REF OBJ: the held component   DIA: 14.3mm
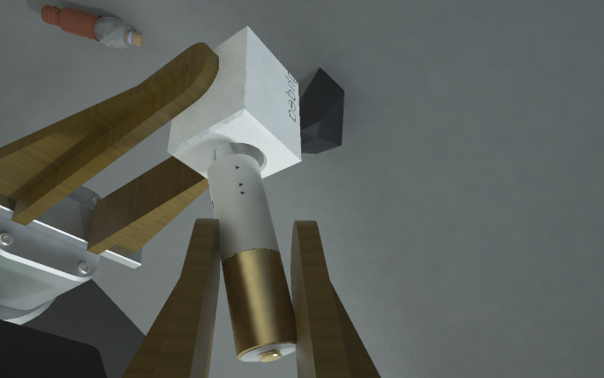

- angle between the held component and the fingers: 28.1°
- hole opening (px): (239, 161)

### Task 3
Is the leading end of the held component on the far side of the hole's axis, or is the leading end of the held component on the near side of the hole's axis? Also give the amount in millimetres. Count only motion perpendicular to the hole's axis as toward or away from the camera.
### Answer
6 mm to the near side
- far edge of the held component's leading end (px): (232, 185)
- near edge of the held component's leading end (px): (233, 152)
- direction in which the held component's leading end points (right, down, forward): [-0.20, -0.85, 0.48]
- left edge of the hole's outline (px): (213, 159)
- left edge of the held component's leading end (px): (206, 172)

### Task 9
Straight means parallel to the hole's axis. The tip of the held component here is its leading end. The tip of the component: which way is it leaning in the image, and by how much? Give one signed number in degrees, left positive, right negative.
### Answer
11.7°

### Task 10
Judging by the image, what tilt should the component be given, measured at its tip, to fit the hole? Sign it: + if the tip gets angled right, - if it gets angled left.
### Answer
11.7°
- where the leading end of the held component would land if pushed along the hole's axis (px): (234, 146)
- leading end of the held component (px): (233, 169)
